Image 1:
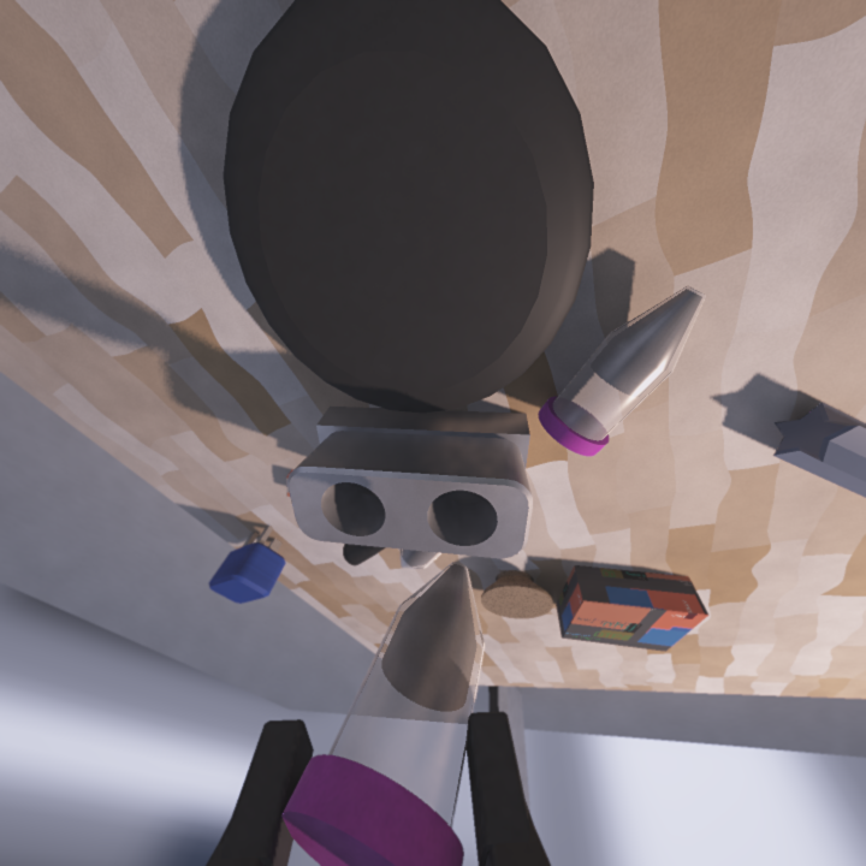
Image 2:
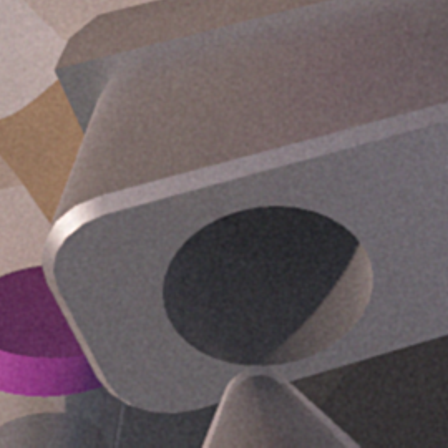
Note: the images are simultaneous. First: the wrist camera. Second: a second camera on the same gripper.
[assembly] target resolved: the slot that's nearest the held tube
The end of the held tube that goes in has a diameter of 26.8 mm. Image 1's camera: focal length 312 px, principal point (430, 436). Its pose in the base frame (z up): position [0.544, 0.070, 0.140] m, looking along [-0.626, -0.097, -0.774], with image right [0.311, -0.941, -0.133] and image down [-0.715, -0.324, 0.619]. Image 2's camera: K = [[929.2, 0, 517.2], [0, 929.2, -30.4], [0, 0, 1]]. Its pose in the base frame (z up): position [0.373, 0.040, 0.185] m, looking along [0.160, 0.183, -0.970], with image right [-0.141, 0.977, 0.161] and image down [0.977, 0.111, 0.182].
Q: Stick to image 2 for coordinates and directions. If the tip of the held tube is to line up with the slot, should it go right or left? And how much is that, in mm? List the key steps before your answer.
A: Tip at (253, 389), slot at (270, 289)
Gap along the axis ≈ 21.4 mm
Pushed straight in, it lands at (261, 266)
Its miss has a component of 10.3 px left
Scale that way ≈ 7.38 px/mm
Offset = 10.3 / 7.38 = 1.4 mm
So: right, 1.4 mm

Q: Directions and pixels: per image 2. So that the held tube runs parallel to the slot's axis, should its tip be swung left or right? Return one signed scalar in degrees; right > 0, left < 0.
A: 10

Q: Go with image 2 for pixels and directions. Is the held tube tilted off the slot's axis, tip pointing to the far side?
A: yes

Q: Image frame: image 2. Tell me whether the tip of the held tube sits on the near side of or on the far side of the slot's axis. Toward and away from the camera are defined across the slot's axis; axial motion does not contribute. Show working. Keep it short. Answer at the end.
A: Image 2: tip at (253, 389), slot at (270, 289)
Image 1: tip at (458, 568), slot at (461, 519)
Let g be the gap along the axis, d the offset away from image 2's camera, and s the offset to the right in image 2
s ≈ -1.4 mm
In image 2 it looks 11.2 mm out along the axis: 0.67 g + 0.75 d + 0.01 s = 11.2
In image 1 it looks 17.0 mm out along the axis: 0.64 g - 0.73 d - 0.22 s = 17.0
Solving: g = 21.4 mm, d = -4.1 mm
So: near side
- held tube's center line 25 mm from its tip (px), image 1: (437, 635)
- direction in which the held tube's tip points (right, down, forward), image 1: [0.32, -0.39, 0.86]
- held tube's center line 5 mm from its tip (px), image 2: (260, 422)
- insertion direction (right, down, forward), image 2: [-0.21, -0.40, 0.89]
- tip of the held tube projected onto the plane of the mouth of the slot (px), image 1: (461, 527)
